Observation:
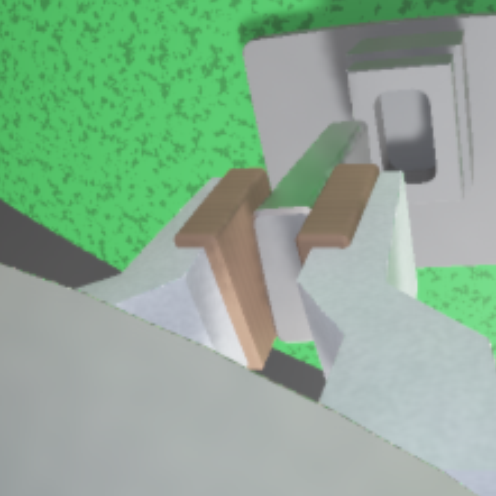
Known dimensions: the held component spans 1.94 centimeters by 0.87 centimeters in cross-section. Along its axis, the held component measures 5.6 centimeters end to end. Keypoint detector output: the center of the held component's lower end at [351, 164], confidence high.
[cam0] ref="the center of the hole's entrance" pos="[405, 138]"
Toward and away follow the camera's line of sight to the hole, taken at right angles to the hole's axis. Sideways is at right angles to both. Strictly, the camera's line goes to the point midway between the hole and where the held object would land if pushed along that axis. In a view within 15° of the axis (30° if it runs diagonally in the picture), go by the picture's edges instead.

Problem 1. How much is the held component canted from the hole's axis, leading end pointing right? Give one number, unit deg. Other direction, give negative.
-1
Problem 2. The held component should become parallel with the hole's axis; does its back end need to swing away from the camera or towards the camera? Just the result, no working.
Away
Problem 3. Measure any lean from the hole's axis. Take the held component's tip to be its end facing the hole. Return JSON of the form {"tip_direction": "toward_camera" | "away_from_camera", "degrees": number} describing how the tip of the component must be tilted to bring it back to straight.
{"tip_direction": "toward_camera", "degrees": 9}
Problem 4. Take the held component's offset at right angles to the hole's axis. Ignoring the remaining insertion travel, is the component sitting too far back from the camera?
Yes.
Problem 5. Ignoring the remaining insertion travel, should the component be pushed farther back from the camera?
No.
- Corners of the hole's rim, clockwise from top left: [371, 92], [428, 87], [438, 182], [385, 185]
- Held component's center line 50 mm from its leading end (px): [302, 261]
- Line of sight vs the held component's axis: 17°
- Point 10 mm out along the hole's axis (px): [400, 154]
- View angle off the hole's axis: 22°
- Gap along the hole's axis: 13.8 mm
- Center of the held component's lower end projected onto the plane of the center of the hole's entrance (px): [364, 141]
